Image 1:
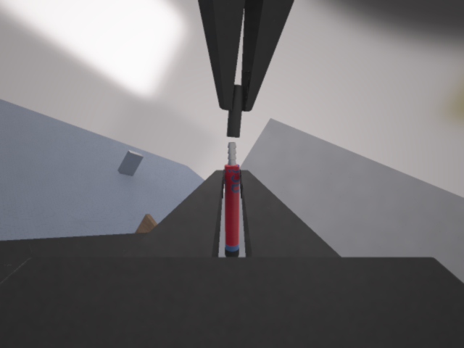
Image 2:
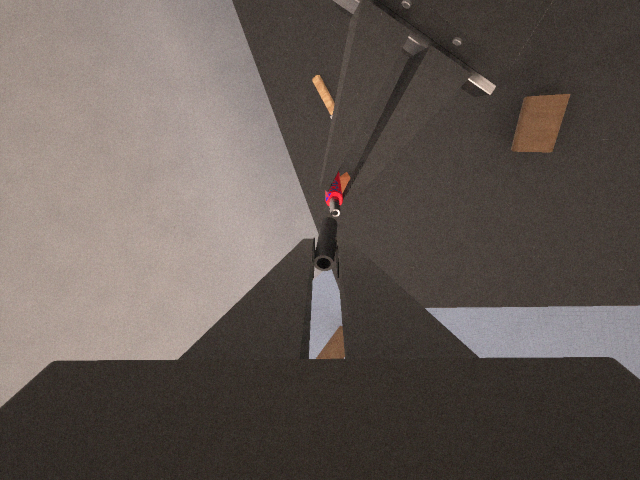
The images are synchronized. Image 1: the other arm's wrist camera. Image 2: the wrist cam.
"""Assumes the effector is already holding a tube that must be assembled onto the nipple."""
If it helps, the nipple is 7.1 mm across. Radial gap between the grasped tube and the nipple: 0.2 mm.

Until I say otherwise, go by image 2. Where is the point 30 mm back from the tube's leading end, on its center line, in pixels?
[325, 252]
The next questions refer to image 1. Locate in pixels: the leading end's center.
[233, 137]
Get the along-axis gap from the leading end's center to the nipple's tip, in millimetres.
3.8 mm
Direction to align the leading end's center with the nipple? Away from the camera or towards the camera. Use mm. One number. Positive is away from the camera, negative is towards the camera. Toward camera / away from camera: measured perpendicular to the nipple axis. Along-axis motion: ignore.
-7.2
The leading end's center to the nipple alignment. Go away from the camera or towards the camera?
towards
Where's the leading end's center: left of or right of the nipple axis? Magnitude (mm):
right, 0.8 mm
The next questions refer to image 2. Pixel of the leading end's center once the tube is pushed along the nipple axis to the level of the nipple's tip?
[329, 221]
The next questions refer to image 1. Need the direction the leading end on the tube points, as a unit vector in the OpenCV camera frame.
[-0.08, 0.98, 0.16]
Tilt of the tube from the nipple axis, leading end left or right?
left
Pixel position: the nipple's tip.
[232, 142]
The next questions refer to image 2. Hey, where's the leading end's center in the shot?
[329, 224]
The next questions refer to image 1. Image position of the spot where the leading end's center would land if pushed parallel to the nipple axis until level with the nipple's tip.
[233, 141]
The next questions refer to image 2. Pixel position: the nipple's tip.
[335, 213]
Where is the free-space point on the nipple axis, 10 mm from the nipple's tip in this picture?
[336, 221]
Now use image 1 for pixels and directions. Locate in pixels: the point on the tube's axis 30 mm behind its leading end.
[236, 99]
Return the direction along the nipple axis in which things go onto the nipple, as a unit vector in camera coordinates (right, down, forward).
[0.00, 0.98, 0.21]
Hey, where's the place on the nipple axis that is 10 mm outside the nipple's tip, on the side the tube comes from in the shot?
[232, 129]
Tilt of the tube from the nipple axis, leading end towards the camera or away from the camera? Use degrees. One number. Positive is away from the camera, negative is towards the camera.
-3
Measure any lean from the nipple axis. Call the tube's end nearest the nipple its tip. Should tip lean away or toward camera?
away
